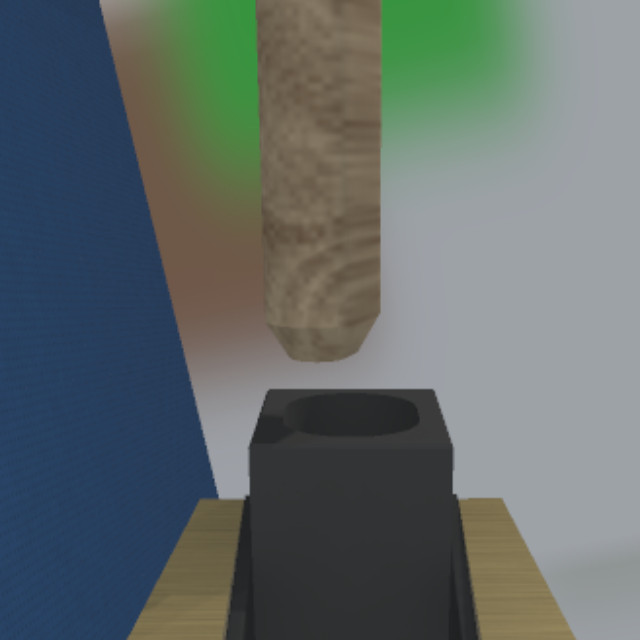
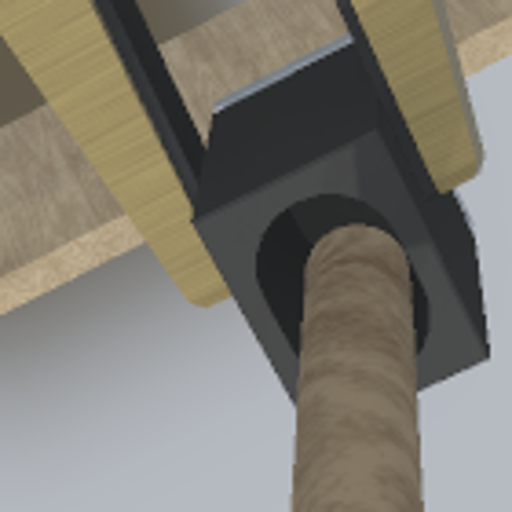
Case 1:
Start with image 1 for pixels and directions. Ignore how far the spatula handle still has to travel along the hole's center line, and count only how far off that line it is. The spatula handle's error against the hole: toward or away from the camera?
Toward

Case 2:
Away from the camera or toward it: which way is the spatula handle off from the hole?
toward

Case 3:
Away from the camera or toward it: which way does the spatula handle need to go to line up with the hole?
away

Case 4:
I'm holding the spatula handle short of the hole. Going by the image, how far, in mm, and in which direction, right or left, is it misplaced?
3 mm, left

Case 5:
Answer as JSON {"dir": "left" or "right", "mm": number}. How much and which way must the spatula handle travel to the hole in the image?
{"dir": "right", "mm": 3}

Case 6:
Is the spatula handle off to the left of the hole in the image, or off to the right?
It's off to the left.
